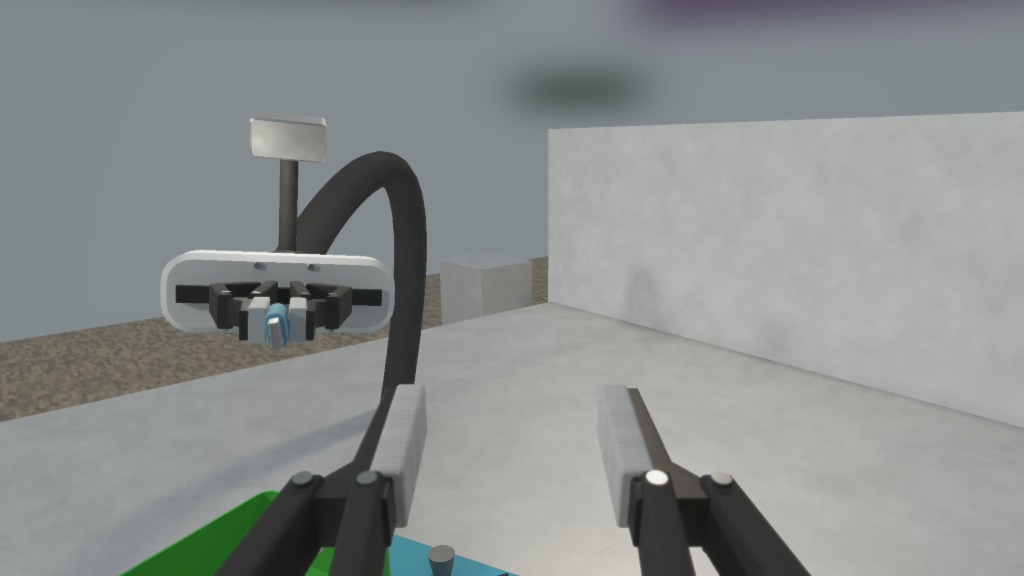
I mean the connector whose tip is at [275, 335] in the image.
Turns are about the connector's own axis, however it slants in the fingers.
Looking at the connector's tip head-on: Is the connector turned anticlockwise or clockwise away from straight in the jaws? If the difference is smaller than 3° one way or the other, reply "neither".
Anticlockwise

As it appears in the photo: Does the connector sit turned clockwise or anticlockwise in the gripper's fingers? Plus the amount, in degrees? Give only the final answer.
Anticlockwise, 11°

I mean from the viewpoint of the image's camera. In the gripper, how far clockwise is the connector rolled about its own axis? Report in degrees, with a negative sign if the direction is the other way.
-11

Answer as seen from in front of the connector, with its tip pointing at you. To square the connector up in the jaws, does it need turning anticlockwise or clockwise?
Clockwise
